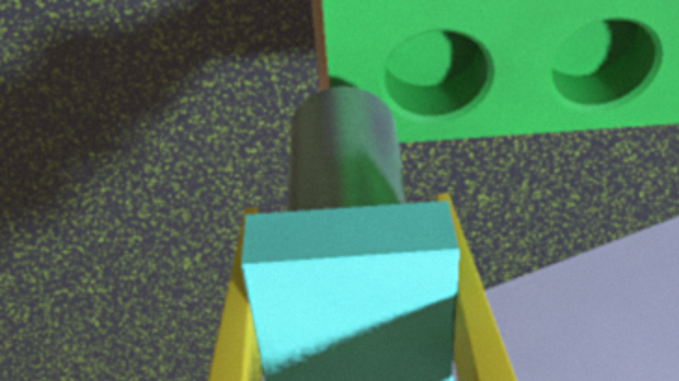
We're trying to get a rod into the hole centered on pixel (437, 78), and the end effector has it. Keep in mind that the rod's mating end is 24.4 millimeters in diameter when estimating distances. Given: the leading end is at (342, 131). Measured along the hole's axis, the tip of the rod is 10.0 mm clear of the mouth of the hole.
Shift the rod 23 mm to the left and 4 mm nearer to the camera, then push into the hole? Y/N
No. That move goes the wrong way. Swing the rod's back end 4.1 degrees further from the camera, pivoting on its leading end. Shift the rod 23 mm to the right and 4 mm nearer to the camera. Then slide it straight in.

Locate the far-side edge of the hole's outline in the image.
(440, 118)

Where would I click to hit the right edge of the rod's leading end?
(395, 123)

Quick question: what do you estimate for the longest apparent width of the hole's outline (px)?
105 px

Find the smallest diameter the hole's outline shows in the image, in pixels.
84 px

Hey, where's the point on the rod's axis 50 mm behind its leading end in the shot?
(353, 291)

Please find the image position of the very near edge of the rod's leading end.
(334, 87)

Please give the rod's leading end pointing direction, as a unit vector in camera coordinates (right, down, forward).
[-0.06, -0.62, 0.78]

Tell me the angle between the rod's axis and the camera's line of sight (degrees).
35.3 degrees

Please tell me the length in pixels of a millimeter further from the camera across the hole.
3.4

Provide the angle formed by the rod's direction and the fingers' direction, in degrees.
4.1 degrees

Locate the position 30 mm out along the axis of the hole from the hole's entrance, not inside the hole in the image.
(456, 162)

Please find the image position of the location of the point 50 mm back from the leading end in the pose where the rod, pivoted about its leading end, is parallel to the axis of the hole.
(355, 304)

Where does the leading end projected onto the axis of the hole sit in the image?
(443, 104)

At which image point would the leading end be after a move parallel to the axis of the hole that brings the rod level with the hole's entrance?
(341, 105)
